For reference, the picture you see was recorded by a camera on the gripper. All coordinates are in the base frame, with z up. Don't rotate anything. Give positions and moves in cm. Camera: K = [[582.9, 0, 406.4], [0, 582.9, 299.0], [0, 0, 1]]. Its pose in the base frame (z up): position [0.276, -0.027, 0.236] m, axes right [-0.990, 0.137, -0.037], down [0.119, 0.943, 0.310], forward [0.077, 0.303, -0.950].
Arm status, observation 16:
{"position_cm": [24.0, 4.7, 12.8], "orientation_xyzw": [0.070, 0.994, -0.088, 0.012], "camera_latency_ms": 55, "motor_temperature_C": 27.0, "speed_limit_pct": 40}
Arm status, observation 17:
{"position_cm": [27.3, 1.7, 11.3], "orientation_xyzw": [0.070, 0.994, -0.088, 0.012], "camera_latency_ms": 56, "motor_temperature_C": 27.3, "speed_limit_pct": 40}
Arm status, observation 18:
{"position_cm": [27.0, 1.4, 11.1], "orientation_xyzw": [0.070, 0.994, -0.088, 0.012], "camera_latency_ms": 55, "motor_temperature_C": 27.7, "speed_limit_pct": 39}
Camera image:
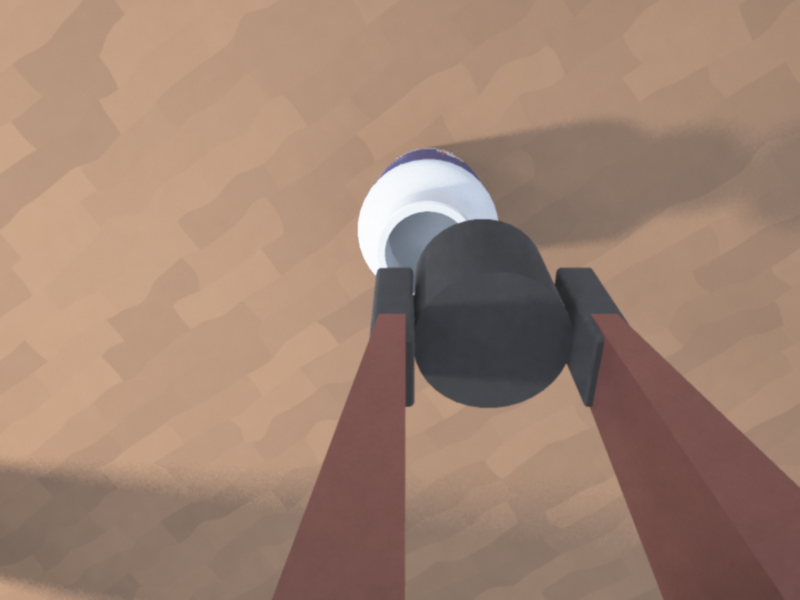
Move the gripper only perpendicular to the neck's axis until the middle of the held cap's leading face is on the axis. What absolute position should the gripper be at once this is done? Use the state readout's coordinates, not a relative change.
[28.2, 0.9, 11.1]

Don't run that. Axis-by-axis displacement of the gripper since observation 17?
[-0.3, -0.3, -0.2]
